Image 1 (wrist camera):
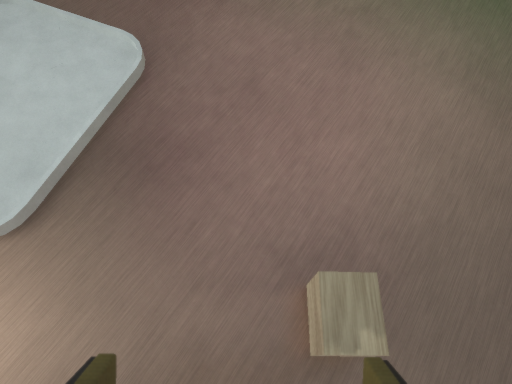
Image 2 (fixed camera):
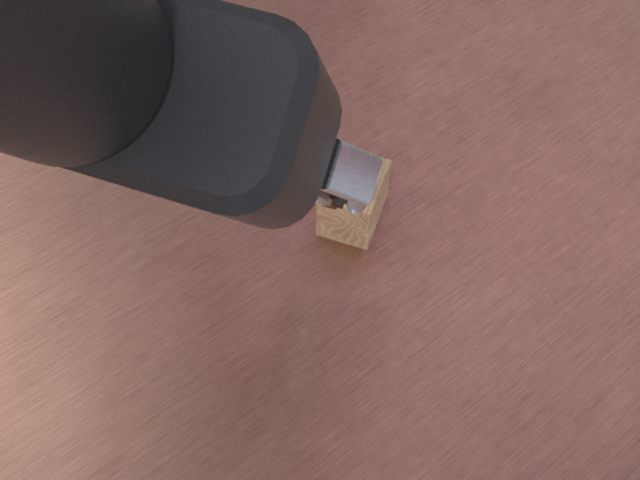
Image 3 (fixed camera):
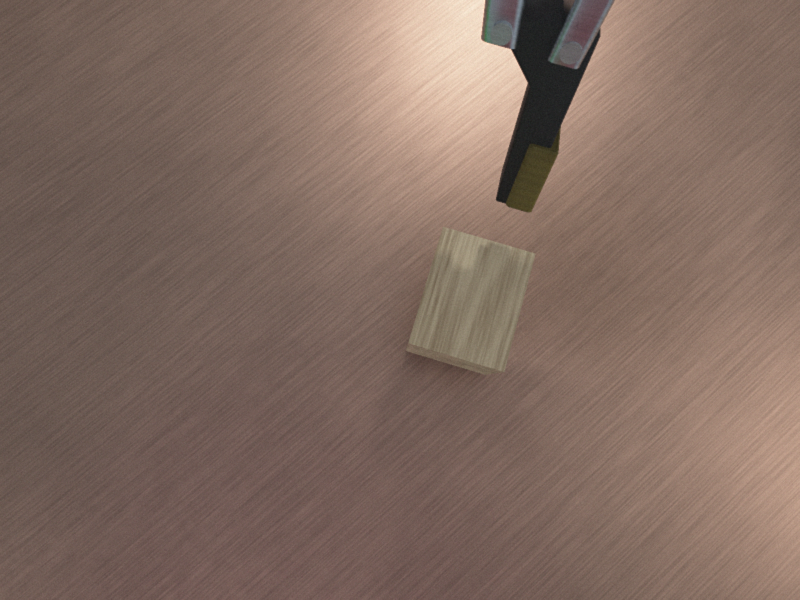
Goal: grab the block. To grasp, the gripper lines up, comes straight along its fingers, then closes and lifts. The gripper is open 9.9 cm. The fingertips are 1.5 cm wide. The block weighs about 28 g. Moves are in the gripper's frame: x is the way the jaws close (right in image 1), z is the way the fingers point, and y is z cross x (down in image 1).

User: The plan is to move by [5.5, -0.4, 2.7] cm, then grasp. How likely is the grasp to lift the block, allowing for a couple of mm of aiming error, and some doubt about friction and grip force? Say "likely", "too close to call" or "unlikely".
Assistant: too close to call

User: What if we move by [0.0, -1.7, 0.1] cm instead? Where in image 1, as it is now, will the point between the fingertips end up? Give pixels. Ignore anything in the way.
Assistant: [242, 335]

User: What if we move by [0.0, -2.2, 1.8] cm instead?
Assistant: [242, 304]

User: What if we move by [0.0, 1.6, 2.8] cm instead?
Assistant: [240, 374]

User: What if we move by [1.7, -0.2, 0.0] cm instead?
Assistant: [283, 372]
